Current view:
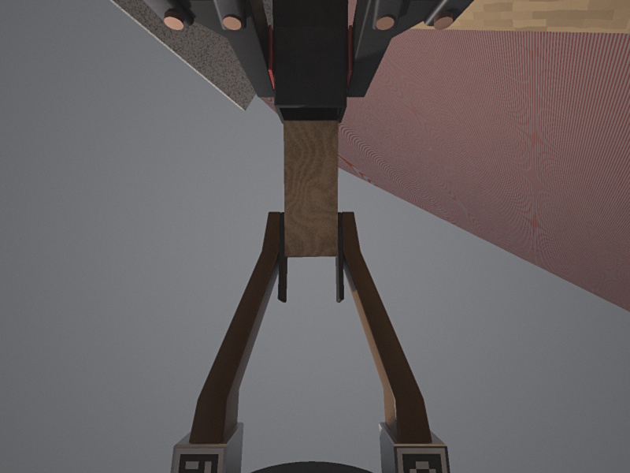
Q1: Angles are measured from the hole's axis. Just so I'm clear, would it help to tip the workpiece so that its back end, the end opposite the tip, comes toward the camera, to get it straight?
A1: No
